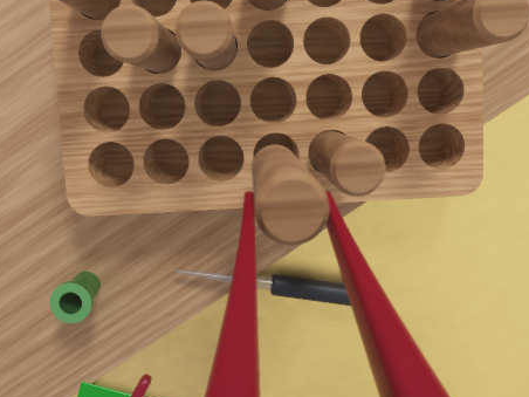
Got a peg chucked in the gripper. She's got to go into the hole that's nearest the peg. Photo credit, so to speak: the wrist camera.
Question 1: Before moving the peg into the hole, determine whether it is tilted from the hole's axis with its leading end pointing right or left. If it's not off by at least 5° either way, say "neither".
neither

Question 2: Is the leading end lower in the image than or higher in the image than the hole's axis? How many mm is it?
lower, 2.8 mm

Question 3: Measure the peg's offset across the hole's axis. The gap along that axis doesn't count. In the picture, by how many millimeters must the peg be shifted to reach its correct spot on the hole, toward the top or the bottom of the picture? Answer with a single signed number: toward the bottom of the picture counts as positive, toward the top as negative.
-2.8 mm

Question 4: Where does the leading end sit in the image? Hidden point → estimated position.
(274, 167)

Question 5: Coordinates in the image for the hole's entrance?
(276, 155)

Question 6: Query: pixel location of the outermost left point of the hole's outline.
(253, 155)

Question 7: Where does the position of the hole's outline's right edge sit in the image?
(299, 155)

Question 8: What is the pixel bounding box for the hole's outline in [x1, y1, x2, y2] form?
[253, 132, 299, 178]

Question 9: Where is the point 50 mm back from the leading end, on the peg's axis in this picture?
(287, 197)

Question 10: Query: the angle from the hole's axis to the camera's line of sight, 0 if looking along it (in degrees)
9°

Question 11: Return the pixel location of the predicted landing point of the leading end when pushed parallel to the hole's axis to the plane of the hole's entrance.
(272, 162)
